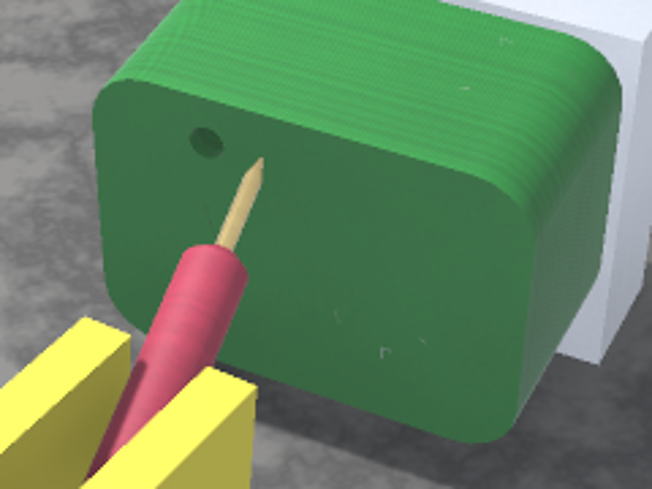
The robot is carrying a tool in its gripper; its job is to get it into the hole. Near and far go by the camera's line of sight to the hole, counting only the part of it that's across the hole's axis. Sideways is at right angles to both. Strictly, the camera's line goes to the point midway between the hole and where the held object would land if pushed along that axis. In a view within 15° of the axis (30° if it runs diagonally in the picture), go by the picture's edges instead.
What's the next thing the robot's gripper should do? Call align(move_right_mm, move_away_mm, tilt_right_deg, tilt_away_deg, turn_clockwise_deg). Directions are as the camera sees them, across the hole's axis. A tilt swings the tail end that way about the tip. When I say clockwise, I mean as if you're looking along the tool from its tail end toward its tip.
align(-7.4, 4.8, -12, -7, 0)

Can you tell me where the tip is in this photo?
(262, 157)

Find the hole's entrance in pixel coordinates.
(206, 143)

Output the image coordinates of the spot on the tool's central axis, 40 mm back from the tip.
(164, 387)

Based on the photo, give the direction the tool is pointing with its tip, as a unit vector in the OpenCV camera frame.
[0.35, -0.80, 0.49]

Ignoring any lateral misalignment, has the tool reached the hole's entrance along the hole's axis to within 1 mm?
yes

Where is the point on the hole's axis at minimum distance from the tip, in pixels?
(205, 143)

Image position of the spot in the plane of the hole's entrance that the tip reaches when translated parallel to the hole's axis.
(262, 157)
